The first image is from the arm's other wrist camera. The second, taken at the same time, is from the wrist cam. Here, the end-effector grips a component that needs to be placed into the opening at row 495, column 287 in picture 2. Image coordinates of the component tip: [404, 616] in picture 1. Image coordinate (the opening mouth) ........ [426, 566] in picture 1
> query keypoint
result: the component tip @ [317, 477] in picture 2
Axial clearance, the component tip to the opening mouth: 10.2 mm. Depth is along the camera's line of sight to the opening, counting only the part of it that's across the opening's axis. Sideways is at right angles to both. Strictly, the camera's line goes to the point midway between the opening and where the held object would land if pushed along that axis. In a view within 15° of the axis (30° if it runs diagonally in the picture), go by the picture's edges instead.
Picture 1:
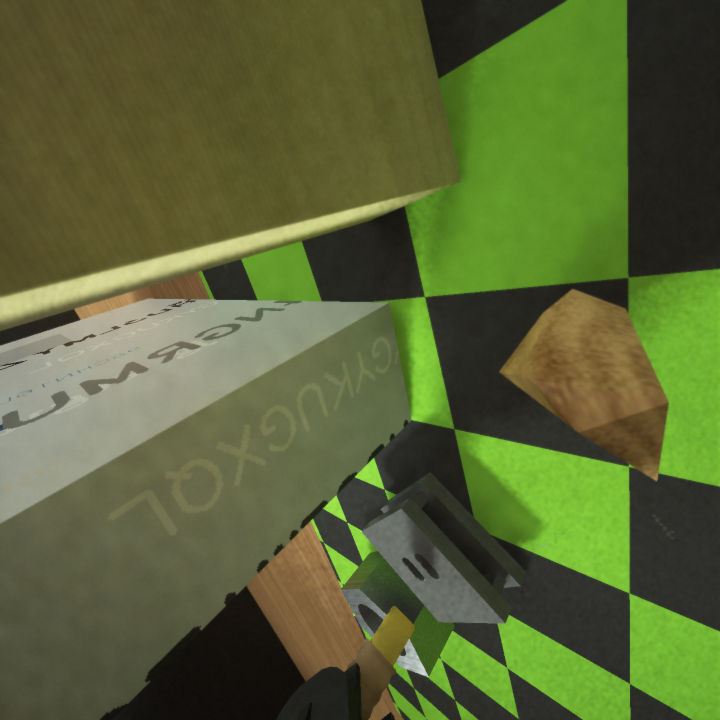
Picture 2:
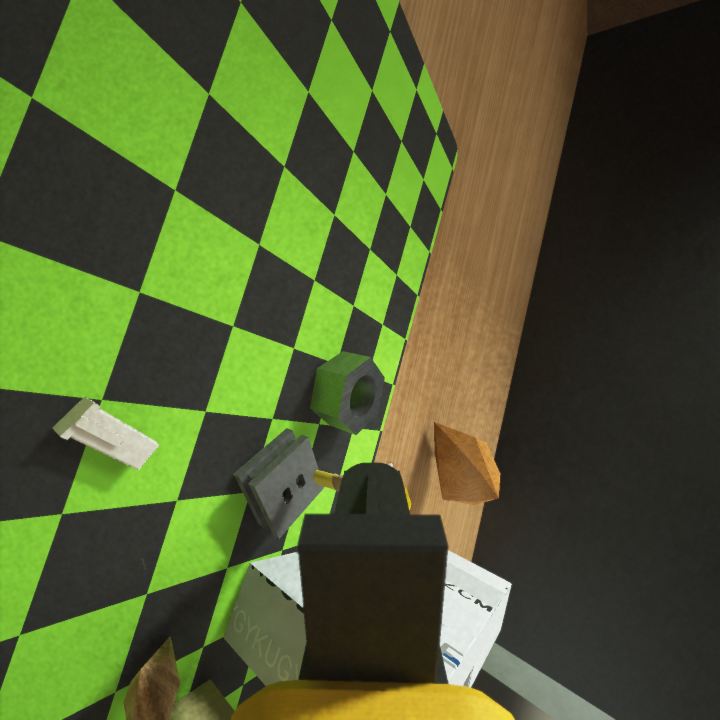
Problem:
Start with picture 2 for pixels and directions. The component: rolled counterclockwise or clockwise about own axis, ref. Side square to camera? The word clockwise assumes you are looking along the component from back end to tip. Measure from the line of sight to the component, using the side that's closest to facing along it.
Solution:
clockwise
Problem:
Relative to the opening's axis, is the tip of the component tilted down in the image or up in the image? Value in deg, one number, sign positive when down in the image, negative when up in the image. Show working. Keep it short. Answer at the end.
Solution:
Tip at [317, 477]
10 mm back along its center line: [334, 482]
If it were straight, that would be at [333, 485]
The difference has a component of 3.8 px up in the image
At about 2.35 px/mm, that's 3.8 / 2.35 = 1.6 mm
Its back end leans asin(1.6 / 10) = 9° that way, so its tip points down in the image
Answer: 9
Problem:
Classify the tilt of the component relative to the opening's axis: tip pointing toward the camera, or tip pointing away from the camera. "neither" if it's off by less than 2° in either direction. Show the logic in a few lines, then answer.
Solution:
Tip at [317, 477]
10 mm back along its center line: [334, 482]
If it were straight, that would be at [333, 485]
The difference has a component of 0.1 px away from the camera
At about 1.2 px/mm, that's 0.1 / 1.2 = 0.1 mm
Its back end leans asin(0.1 / 10) = 1° that way, so its tip points toward the camera
Answer: neither
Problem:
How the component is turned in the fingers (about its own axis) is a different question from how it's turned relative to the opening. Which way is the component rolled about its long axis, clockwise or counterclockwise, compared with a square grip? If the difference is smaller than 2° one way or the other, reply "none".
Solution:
counterclockwise
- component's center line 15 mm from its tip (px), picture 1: [371, 669]
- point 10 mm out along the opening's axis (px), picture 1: [407, 596]
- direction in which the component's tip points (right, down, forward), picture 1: [0.65, -0.57, 0.51]
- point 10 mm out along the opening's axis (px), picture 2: [302, 504]
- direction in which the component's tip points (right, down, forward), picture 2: [-0.87, -0.05, 0.49]
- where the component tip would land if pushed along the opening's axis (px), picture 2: [301, 469]
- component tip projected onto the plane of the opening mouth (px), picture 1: [422, 586]
